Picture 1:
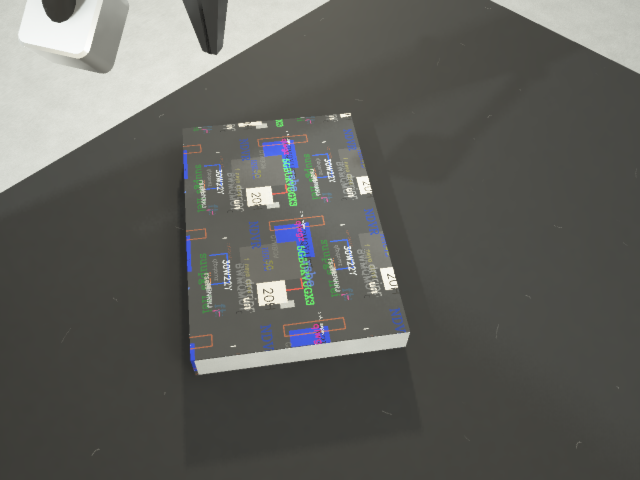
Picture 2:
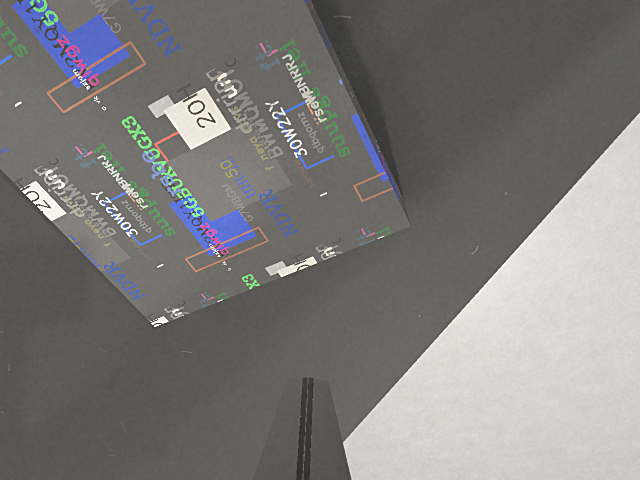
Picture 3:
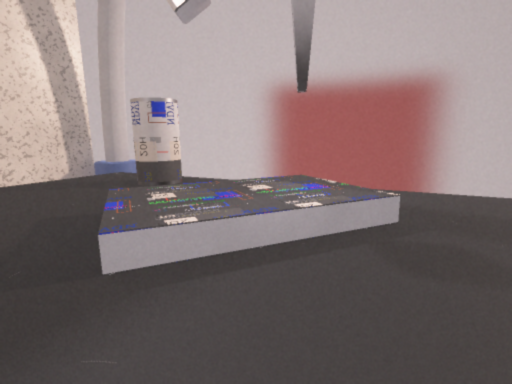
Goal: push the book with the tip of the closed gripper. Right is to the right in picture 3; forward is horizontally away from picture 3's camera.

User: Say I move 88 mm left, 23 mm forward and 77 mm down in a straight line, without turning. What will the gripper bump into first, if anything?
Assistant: Nothing
